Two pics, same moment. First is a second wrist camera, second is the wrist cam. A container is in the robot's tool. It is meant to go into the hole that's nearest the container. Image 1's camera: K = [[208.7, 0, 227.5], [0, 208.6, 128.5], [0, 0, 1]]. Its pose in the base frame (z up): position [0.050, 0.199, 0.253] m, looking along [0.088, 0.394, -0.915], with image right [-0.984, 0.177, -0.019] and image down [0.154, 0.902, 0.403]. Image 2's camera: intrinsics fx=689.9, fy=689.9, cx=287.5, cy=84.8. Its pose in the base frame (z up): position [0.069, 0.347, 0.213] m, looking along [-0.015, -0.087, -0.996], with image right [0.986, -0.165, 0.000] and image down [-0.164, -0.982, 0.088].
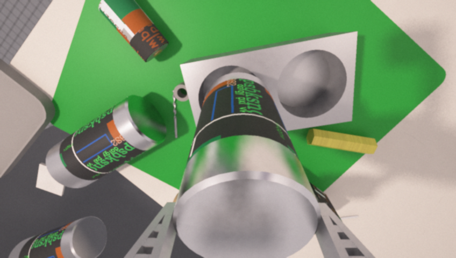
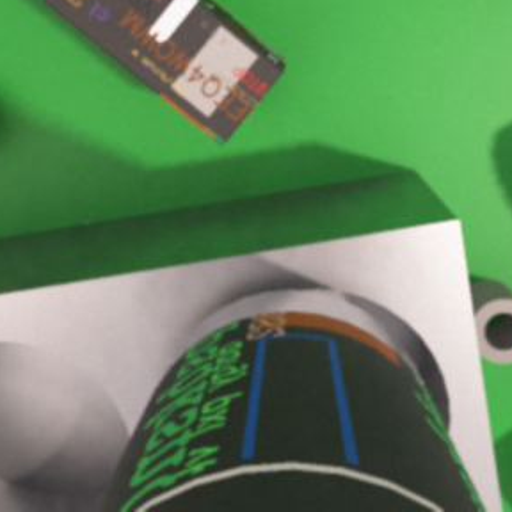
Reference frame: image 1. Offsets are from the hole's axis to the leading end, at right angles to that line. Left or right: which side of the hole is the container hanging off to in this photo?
right
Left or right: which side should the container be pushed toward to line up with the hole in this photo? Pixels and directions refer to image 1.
left
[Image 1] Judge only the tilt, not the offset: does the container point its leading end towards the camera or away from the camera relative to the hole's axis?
towards
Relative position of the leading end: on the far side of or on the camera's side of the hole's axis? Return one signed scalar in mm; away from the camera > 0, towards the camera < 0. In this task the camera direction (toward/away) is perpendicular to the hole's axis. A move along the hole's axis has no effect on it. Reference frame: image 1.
3
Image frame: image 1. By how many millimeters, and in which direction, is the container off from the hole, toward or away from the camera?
3 mm away from the camera
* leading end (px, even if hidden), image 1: [237, 105]
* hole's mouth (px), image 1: [231, 99]
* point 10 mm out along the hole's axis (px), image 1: [231, 102]
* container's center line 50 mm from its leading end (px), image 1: [239, 133]
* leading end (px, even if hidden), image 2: [290, 428]
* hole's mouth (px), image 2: [316, 419]
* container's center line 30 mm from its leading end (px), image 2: [290, 503]
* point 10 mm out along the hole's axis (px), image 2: [318, 444]
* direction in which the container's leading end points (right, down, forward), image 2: [0.01, 0.04, 1.00]
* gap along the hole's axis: 9 mm
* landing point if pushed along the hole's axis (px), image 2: [290, 407]
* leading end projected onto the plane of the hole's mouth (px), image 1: [237, 102]
